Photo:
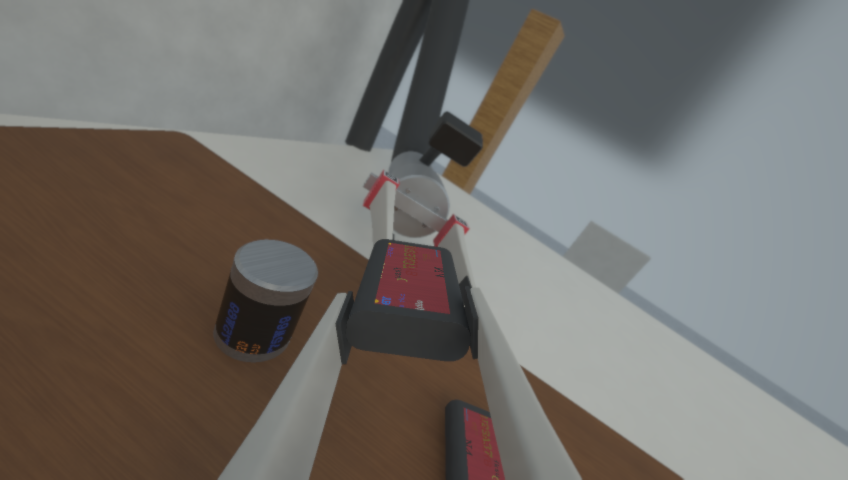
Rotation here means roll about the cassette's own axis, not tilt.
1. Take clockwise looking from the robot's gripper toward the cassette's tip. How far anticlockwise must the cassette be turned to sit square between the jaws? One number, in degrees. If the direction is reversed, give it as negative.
12
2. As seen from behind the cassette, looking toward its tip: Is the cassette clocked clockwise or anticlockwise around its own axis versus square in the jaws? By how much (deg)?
12° clockwise
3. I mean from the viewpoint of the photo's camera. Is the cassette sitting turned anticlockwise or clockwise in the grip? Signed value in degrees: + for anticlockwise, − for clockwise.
-12
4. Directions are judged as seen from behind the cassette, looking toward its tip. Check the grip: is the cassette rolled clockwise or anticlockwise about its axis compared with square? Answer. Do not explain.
Clockwise
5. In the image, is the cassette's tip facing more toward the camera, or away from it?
Away
